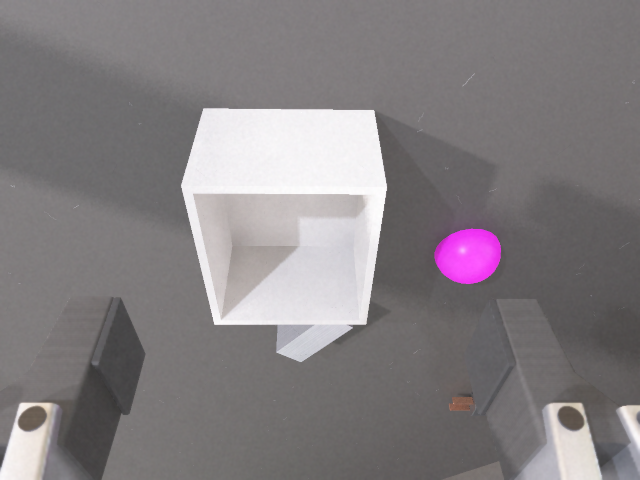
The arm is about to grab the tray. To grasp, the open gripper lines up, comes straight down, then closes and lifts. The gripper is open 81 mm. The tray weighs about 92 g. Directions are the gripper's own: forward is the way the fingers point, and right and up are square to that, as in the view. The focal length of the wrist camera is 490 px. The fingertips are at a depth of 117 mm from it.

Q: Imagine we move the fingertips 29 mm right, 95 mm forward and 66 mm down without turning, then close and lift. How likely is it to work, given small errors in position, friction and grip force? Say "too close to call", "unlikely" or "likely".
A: likely

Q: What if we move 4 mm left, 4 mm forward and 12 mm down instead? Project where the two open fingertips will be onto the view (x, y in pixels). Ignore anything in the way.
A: (134, 340) and (444, 341)

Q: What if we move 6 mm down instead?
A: (141, 341) and (468, 342)

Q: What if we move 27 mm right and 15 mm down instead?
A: (255, 360) and (562, 361)

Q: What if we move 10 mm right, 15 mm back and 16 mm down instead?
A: (176, 418) and (510, 418)

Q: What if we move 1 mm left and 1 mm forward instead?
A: (133, 322) and (470, 324)

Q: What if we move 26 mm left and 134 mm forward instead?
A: (152, 61) and (342, 64)

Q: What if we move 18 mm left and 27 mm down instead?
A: (94, 382) and (387, 382)
